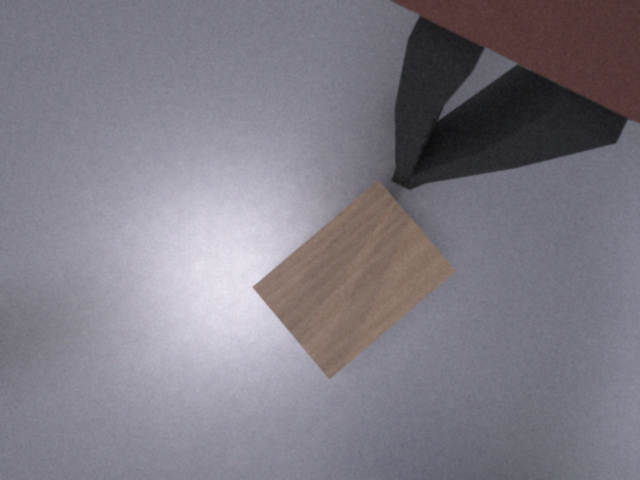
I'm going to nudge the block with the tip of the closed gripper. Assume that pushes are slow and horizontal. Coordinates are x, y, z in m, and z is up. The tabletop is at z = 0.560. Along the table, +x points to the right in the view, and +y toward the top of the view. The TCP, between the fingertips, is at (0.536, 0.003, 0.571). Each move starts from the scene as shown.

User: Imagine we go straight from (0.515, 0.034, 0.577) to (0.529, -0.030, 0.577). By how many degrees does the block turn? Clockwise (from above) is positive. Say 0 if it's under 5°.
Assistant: 27

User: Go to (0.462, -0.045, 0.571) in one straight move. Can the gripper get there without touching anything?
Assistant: No

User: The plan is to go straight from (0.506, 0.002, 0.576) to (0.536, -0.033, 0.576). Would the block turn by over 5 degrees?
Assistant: Yes

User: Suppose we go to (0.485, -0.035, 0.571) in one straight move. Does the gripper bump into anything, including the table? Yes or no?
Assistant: Yes

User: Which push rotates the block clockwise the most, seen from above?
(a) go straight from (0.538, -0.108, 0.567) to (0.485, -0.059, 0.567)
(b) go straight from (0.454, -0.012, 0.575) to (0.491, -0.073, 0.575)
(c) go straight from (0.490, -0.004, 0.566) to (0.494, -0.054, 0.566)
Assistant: (a)

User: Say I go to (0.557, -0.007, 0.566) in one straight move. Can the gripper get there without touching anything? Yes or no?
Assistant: Yes

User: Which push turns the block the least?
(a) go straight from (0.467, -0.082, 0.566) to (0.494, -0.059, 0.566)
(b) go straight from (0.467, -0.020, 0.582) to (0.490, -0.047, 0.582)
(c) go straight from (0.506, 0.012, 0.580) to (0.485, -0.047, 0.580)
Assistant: (a)

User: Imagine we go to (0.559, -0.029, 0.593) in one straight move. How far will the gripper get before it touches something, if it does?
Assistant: All the way

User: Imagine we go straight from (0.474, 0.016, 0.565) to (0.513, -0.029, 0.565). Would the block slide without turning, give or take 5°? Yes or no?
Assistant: No

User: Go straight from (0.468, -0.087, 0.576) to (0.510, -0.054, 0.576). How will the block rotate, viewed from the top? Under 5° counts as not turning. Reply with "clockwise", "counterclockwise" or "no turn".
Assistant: counterclockwise
